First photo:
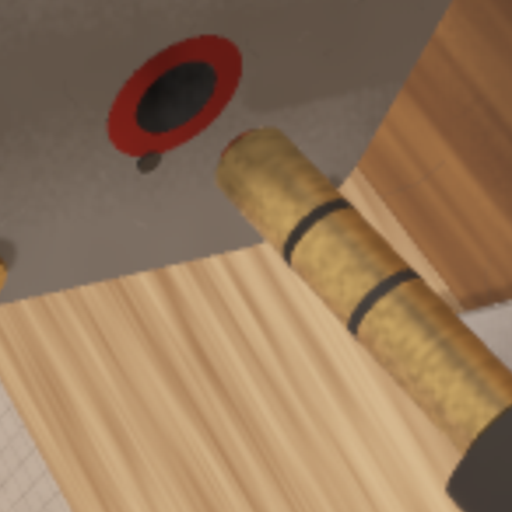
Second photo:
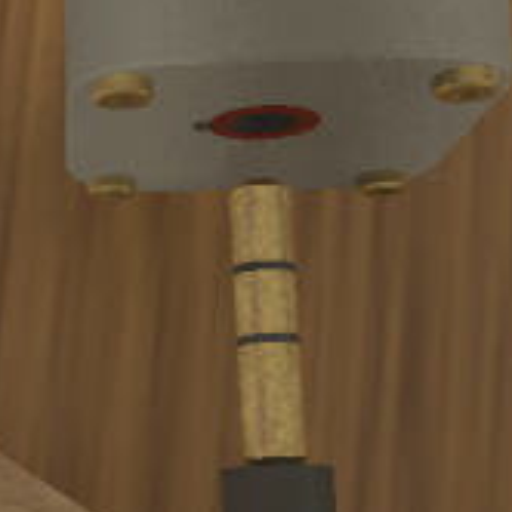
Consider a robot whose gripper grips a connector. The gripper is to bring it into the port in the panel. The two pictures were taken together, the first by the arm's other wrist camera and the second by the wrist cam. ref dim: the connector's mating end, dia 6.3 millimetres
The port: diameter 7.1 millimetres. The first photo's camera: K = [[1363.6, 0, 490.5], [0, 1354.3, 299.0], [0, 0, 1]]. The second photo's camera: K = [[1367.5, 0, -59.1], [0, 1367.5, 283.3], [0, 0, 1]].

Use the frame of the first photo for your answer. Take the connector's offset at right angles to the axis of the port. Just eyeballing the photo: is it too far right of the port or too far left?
It's too far right.

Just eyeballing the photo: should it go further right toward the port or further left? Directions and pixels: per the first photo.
It should go further left.

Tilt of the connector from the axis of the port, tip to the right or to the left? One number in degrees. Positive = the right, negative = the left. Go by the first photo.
-1.2

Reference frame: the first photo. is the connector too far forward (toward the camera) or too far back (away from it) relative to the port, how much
too far back, 2 mm

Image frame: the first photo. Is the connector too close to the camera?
No.
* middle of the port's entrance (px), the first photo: [176, 97]
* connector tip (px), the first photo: [242, 151]
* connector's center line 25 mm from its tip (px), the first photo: [461, 386]
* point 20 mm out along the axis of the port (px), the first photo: [340, 283]
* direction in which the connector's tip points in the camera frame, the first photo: [-0.66, -0.68, 0.32]
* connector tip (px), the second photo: [258, 183]
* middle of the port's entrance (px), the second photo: [263, 123]
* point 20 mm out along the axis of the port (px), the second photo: [270, 309]
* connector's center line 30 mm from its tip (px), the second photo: [275, 468]
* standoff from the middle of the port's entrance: 6 mm
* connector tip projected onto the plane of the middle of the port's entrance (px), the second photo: [256, 129]
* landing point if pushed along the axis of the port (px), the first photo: [196, 99]

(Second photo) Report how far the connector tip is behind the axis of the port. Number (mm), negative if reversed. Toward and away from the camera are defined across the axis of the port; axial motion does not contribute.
2
